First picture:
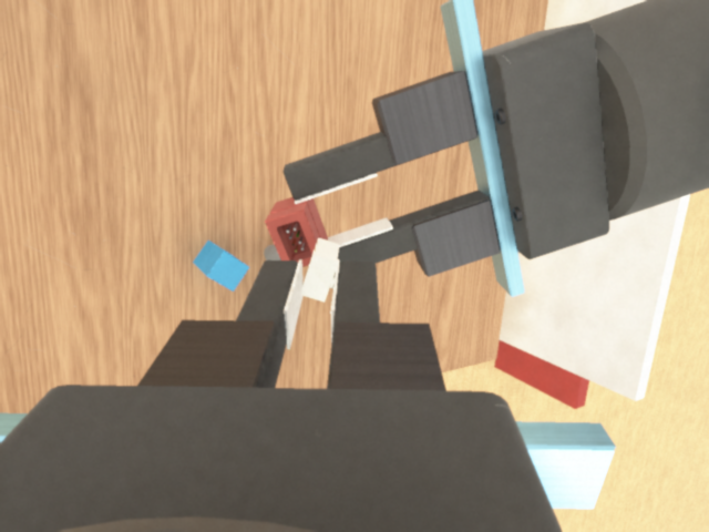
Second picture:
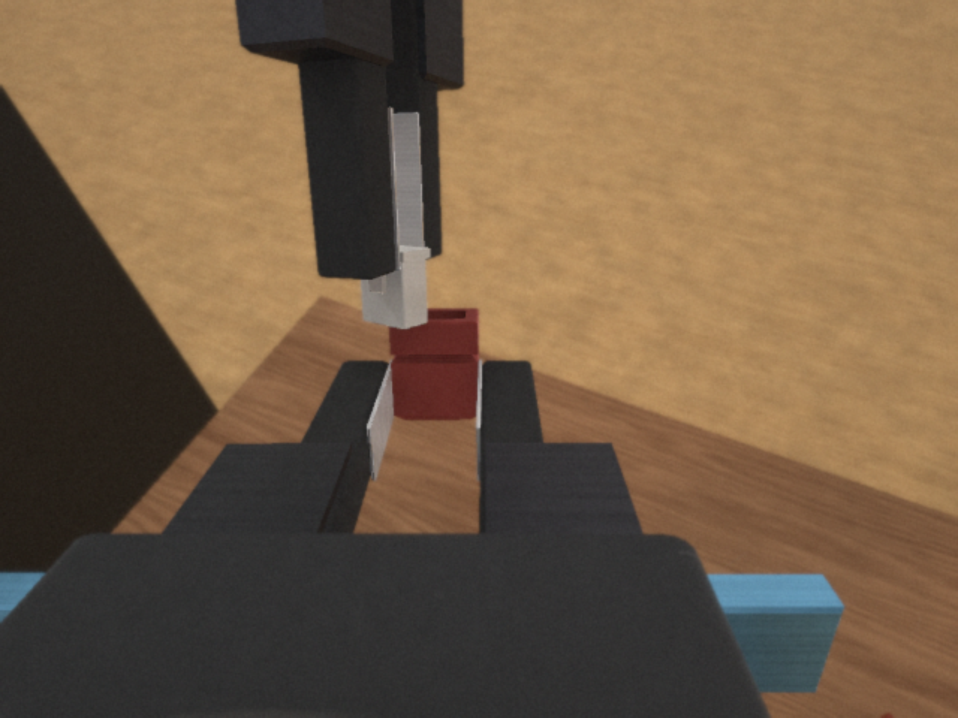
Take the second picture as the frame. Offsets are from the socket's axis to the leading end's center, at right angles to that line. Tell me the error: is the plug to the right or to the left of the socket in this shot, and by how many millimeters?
To the left, 9 millimeters
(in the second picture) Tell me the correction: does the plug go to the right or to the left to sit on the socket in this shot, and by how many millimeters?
To the right, 9 millimeters
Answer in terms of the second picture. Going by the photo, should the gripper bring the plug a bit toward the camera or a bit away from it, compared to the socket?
A bit away from the camera, 6 mm.
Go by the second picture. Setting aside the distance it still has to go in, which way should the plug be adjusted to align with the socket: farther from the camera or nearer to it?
Farther
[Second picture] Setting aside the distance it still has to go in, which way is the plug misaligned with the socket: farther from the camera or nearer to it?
Nearer
